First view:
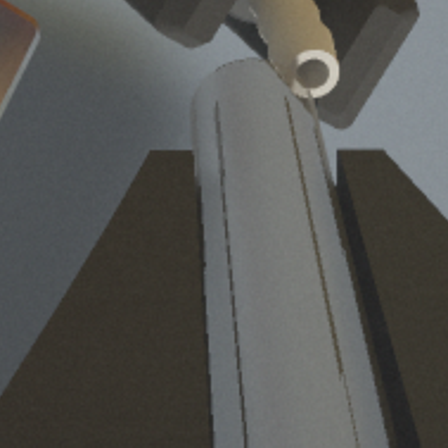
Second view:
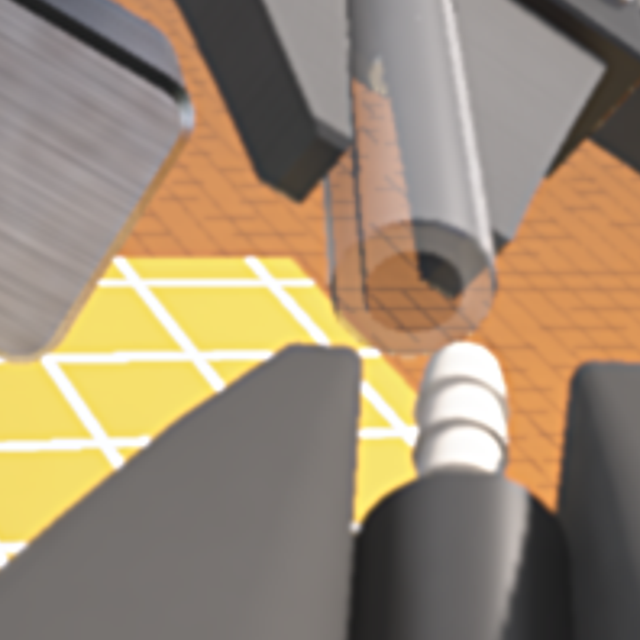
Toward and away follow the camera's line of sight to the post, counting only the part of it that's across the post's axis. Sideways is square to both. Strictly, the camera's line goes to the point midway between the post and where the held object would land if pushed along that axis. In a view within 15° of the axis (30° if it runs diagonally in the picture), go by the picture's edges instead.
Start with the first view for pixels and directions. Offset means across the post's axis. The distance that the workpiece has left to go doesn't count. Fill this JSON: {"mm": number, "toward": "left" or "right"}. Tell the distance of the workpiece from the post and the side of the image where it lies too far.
{"mm": 5.9, "toward": "left"}

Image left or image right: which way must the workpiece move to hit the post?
Image right

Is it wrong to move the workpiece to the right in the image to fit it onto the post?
No

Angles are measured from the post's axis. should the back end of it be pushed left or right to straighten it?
right

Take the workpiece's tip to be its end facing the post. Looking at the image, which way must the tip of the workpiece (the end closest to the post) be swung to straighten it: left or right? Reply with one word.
left

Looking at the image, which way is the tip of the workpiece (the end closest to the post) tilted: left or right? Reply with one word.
right
